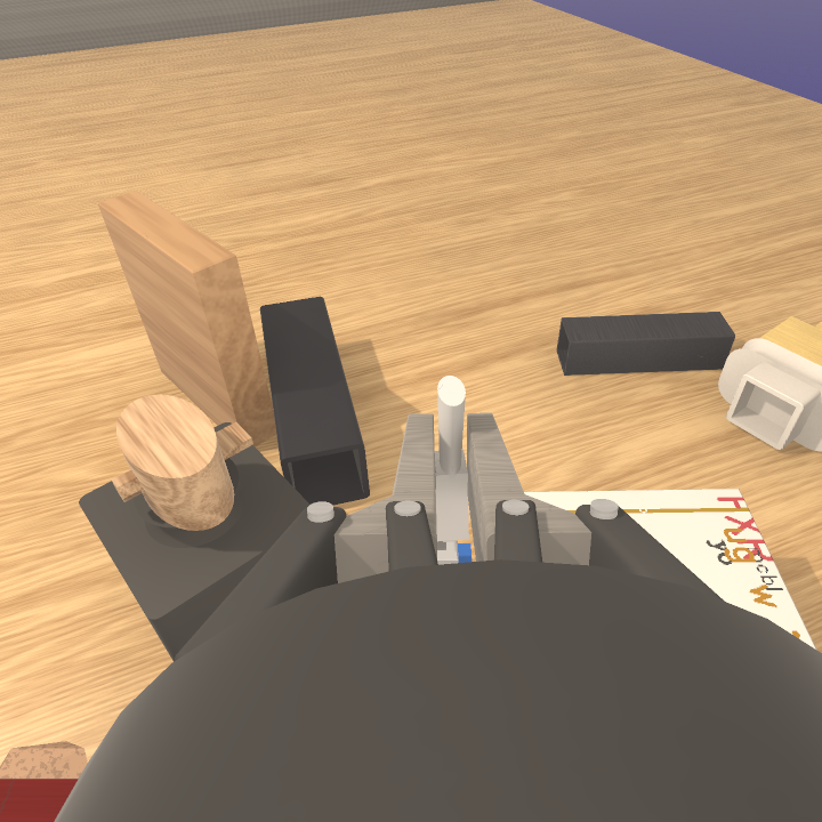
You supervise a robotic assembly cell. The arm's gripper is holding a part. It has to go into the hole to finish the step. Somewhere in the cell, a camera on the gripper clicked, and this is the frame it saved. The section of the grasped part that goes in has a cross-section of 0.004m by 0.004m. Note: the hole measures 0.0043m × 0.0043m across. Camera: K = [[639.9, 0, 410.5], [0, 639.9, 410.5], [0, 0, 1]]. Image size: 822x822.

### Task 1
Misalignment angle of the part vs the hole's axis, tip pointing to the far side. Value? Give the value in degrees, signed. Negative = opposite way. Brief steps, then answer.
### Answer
Tip at (448, 536)
50 mm back along its center line: (451, 408)
If it were straight, that would be at (450, 408)
The difference has a component of 0.0 px to the far side
At about 2.86 px/mm, that's 0.0 / 2.86 = 0.0 mm
Its tail end leans asin(0.0 / 50) = 0° that way
Answer: 0
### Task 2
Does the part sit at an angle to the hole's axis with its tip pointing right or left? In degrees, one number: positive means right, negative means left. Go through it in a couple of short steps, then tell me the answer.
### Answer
Tip at (448, 536)
50 mm back along its center line: (451, 408)
If it were straight, that would be at (450, 408)
The difference has a component of 0.3 px right
At about 4.25 px/mm, that's 0.3 / 4.25 = 0.1 mm
Its tail end leans asin(0.1 / 50) = 0° that way
Answer: 0
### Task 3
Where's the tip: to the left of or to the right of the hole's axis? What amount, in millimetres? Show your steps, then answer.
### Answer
Tip at (448, 536), hole at (439, 544)
Gap along the axis ≈ 4.6 mm
Pushed straight in, it lands at (448, 545)
Its miss has a component of 9.8 px right
Scale that way ≈ 3.41 px/mm
Offset = 9.8 / 3.41 = 2.9 mm
Answer: Right, 2.9 mm
